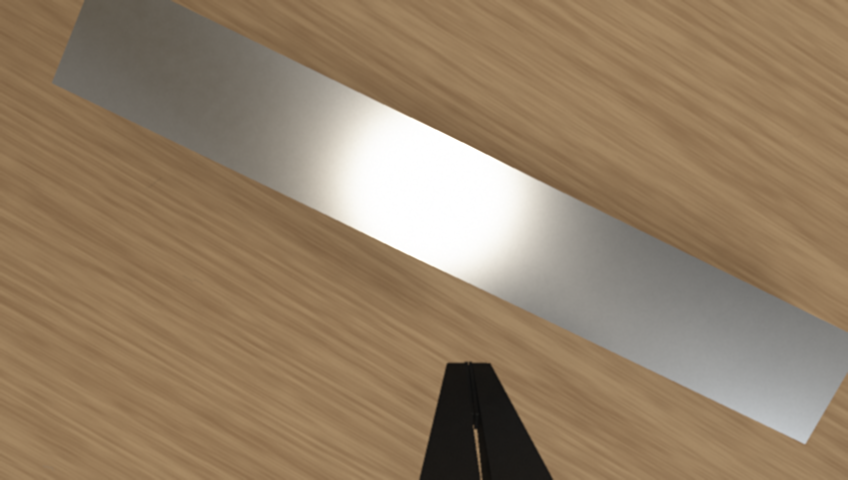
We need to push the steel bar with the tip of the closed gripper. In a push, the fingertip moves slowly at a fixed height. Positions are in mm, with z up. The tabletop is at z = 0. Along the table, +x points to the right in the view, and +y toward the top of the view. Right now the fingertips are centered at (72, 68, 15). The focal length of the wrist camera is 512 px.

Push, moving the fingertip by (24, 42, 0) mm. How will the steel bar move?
It slides, and turns counterclockwise by about 20° (seen from above).

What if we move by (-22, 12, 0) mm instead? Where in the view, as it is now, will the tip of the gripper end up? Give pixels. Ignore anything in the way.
(375, 318)

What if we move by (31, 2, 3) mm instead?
(599, 365)

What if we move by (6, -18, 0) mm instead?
(493, 439)

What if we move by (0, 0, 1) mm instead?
(468, 369)

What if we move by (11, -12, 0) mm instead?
(510, 416)
